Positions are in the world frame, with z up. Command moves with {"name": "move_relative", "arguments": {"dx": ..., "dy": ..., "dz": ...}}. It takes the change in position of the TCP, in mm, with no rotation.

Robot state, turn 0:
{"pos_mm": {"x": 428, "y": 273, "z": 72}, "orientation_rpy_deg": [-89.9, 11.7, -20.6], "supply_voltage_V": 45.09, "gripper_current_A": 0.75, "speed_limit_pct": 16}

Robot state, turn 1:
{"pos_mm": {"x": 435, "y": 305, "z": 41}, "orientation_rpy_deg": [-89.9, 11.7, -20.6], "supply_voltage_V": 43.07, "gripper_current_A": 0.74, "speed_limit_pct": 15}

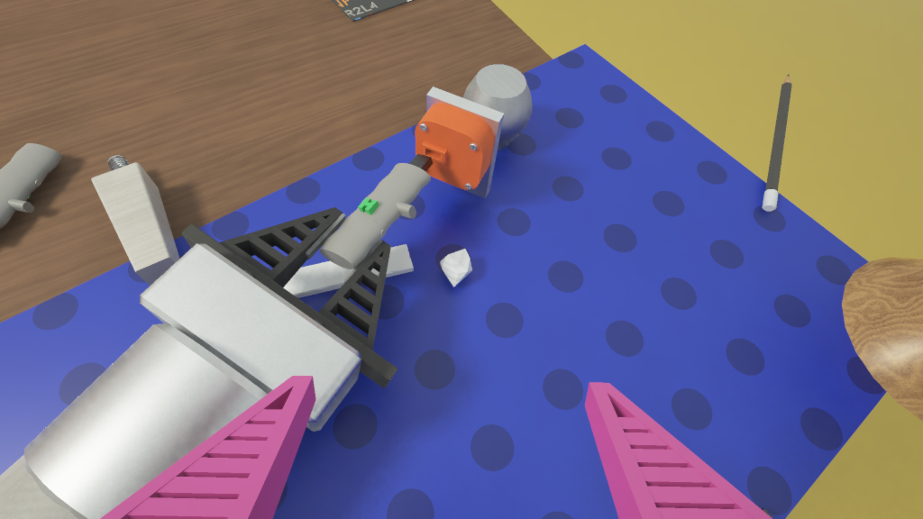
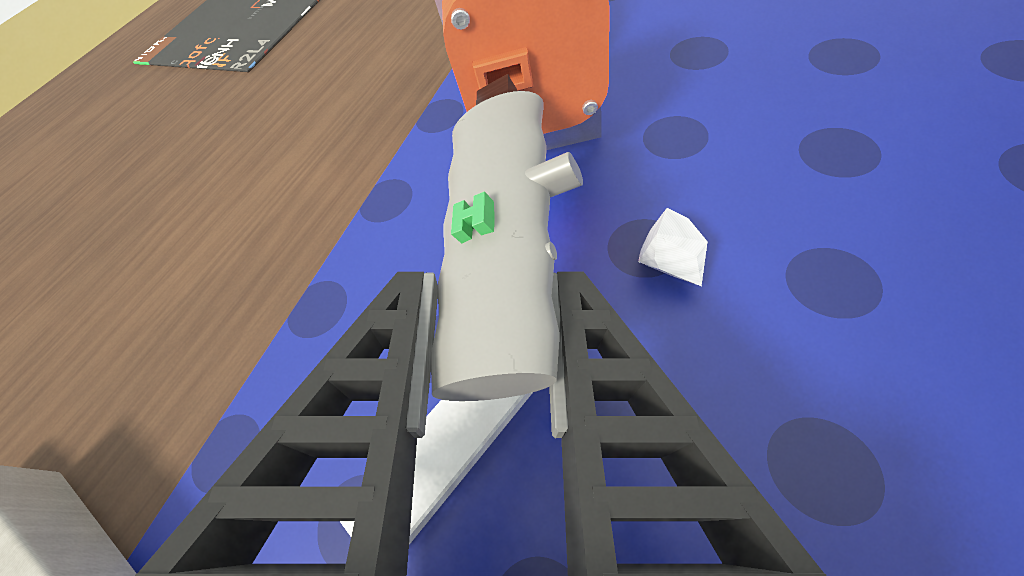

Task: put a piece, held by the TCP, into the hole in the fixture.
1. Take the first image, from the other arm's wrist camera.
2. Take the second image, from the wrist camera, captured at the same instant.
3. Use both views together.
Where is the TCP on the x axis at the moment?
435
